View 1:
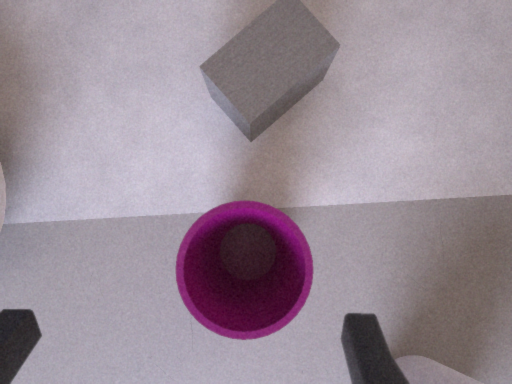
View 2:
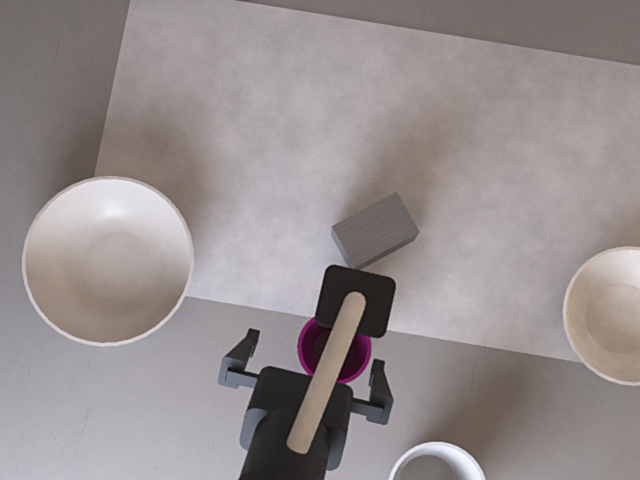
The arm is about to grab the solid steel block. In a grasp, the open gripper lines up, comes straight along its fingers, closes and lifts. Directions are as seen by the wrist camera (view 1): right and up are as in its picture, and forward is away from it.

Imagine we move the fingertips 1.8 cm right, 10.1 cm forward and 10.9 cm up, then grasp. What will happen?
It swings in the fingers, since they grip too far from its center of mass.

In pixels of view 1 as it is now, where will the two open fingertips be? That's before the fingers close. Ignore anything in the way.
[175, 69] and [331, 72]

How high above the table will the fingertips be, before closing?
3.7 cm
